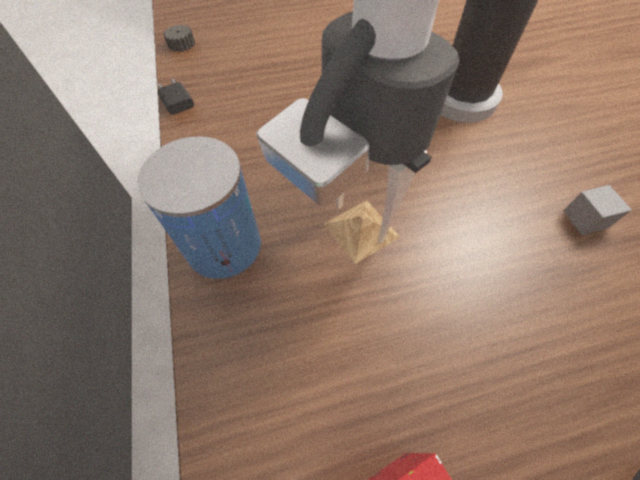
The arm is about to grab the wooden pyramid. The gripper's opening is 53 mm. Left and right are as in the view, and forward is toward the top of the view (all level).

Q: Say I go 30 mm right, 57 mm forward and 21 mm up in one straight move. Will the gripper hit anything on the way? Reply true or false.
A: false
